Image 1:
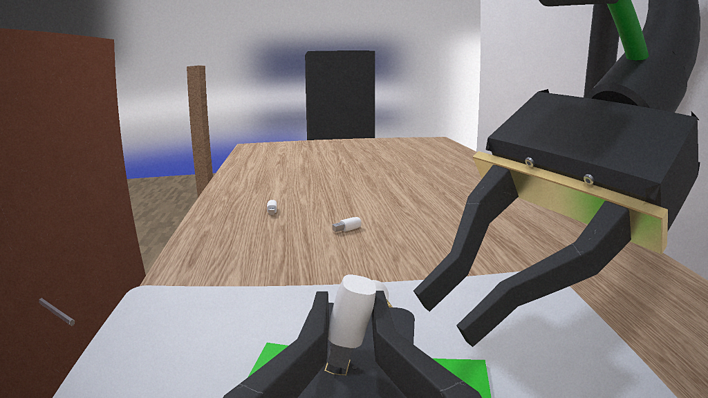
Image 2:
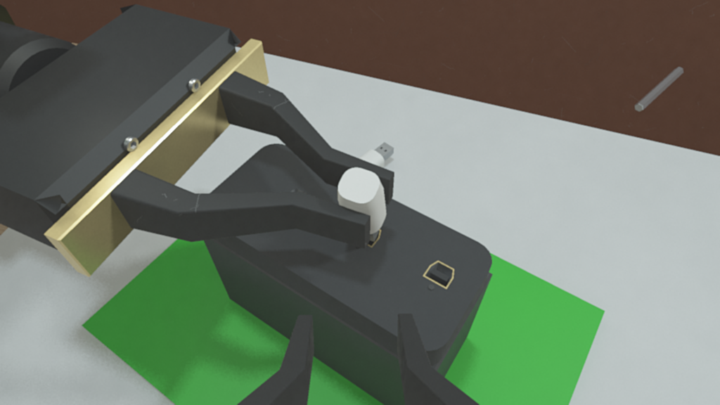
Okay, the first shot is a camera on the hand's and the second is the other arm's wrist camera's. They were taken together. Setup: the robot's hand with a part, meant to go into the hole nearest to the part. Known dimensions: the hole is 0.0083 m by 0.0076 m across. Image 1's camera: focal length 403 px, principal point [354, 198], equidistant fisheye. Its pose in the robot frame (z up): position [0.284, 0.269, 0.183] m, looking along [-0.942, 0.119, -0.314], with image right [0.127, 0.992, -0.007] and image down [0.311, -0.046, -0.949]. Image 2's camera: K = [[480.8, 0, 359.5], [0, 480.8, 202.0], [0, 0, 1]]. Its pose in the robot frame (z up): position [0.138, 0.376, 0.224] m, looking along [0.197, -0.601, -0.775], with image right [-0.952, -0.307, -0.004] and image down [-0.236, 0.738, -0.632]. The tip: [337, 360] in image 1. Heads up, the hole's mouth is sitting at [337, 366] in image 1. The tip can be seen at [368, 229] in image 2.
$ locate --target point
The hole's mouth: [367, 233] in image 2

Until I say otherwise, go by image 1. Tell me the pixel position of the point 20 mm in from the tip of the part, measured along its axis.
[349, 319]
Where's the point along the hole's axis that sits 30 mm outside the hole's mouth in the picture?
[334, 301]
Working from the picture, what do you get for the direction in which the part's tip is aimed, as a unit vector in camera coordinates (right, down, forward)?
[-0.24, 0.93, 0.29]
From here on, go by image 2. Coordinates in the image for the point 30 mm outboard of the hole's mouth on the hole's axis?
[368, 179]
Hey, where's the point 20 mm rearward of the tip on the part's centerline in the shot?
[363, 206]
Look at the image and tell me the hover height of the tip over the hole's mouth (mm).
2.8
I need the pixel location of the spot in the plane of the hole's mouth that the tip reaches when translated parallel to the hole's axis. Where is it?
[368, 234]
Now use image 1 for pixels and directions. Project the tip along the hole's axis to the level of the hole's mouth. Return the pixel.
[337, 366]
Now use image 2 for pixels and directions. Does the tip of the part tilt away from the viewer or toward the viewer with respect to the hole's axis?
away
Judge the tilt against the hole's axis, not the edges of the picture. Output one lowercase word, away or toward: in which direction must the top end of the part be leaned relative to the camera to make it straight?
away
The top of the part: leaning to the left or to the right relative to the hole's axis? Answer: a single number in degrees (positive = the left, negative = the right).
5.0
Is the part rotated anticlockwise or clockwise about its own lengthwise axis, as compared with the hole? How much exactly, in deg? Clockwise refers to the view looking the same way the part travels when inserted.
9.7° anticlockwise
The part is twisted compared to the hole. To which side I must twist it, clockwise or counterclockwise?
Clockwise
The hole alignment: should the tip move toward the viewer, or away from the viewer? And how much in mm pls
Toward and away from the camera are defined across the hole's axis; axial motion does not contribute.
0.1 mm away
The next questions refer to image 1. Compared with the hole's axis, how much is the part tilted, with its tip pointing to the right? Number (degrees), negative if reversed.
-14.0
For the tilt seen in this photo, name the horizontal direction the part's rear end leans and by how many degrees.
Right, 14.0°
